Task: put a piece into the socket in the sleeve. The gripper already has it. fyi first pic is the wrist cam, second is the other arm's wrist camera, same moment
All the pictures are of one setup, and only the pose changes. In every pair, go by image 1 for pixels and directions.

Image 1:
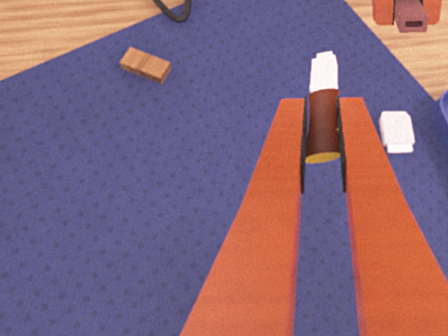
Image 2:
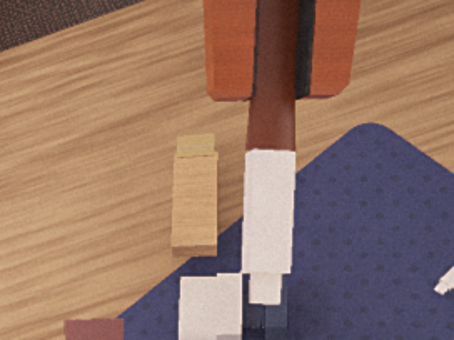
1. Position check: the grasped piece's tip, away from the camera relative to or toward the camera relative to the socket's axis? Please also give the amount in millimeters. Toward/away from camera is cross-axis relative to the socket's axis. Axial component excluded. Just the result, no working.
Away, 1.6 mm
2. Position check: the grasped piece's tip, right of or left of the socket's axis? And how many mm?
Left, 31.1 mm
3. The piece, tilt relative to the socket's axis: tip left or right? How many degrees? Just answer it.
Right, 2°
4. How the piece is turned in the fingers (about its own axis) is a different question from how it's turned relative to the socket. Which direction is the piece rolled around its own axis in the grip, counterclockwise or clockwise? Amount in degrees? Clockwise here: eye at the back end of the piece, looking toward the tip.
Counterclockwise, 12°
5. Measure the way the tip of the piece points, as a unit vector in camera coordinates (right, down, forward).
[0.00, -0.58, 0.82]

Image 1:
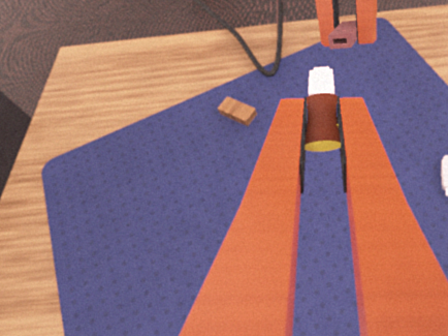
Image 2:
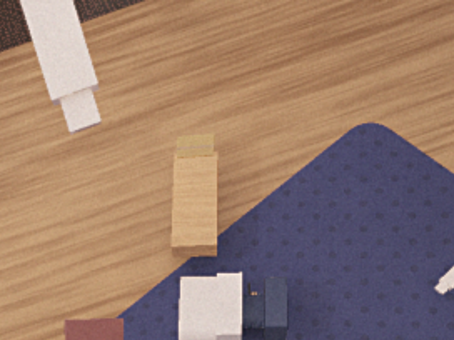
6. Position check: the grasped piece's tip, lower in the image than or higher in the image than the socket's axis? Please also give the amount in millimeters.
Lower, 1.3 mm
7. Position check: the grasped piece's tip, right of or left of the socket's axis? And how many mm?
Right, 0.8 mm
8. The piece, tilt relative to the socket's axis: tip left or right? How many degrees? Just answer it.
Left, 16°
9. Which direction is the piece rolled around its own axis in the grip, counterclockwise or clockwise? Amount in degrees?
Counterclockwise, 4°
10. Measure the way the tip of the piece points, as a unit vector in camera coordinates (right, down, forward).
[-0.02, -0.44, 0.90]

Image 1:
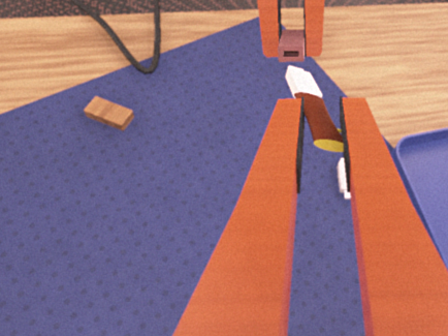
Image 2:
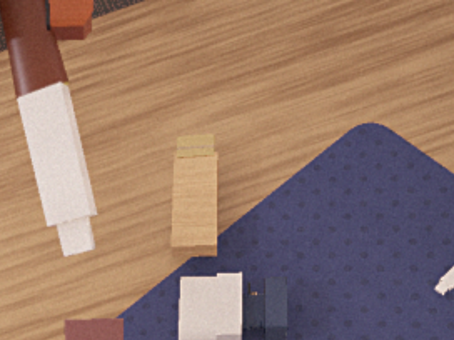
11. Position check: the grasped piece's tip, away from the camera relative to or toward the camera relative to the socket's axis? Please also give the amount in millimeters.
Away, 1.6 mm
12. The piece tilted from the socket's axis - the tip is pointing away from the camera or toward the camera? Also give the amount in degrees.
Away, 3°
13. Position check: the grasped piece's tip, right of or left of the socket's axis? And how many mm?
Right, 2.3 mm
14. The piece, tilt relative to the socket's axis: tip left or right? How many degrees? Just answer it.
Left, 12°
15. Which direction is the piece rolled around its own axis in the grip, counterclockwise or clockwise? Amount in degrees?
Clockwise, 20°
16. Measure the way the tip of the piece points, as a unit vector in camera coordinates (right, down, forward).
[-0.23, -0.44, 0.87]

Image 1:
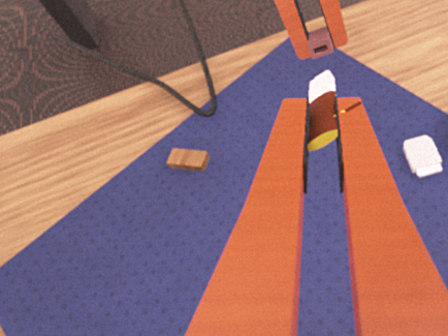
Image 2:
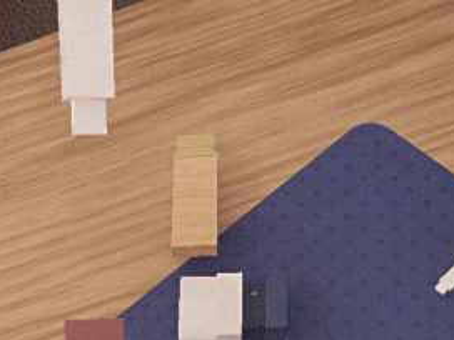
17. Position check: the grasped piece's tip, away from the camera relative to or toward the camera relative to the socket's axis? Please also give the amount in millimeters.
Away, 1.1 mm
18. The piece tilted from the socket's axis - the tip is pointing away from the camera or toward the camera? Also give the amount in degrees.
Away, 4°
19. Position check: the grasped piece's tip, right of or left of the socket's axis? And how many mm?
Right, 0.3 mm
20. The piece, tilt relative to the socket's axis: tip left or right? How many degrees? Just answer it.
0°
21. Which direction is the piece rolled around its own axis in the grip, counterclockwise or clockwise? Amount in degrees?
Counterclockwise, 31°
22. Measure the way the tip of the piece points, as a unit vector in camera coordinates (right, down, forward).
[-0.02, -0.38, 0.93]

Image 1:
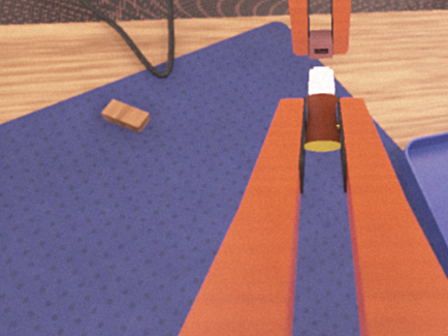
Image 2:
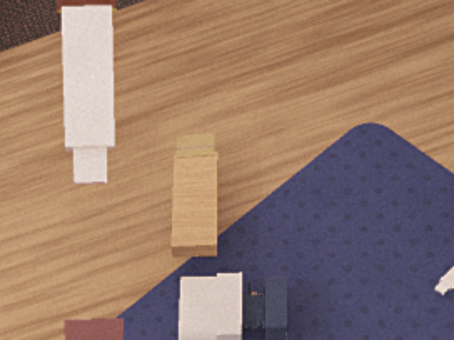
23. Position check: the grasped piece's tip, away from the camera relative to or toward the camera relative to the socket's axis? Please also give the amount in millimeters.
0.0 mm
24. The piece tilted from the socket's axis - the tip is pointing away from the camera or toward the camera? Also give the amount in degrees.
0°
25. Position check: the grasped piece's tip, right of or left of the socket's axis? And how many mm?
0.0 mm
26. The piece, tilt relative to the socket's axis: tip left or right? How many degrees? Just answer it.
0°
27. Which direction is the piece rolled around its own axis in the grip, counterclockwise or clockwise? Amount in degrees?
0°
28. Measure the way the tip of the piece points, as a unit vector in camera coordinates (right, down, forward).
[-0.02, -0.44, 0.90]
